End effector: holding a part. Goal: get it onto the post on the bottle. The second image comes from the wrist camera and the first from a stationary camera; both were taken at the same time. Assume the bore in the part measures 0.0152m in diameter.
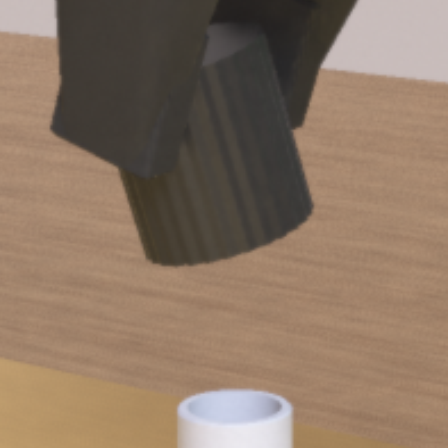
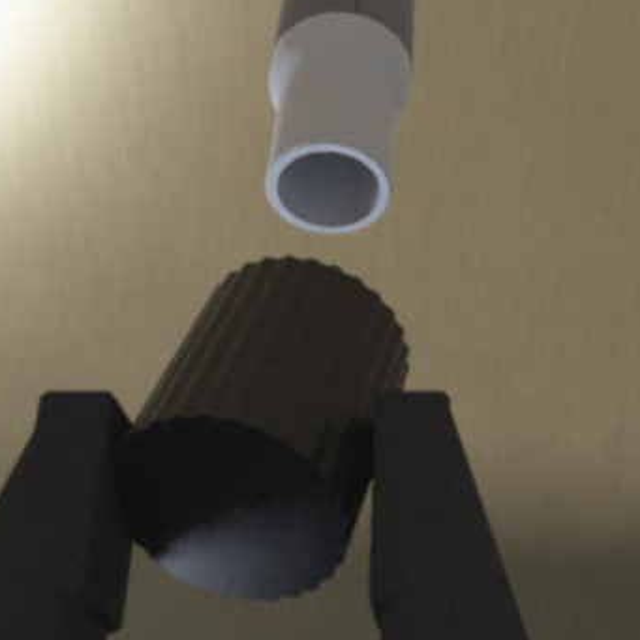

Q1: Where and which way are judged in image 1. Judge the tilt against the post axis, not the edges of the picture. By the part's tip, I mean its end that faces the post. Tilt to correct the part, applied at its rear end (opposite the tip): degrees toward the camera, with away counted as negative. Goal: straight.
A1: -4°
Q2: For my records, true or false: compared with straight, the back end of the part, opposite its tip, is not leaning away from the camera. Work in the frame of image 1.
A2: True
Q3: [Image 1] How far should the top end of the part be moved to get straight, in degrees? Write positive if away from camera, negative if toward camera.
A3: +4°
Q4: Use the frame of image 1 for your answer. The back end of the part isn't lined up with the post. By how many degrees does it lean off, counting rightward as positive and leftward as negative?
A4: -15°
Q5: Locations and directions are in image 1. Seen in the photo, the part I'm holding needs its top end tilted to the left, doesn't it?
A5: No
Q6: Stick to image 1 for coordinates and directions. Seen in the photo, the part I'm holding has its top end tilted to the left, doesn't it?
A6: Yes
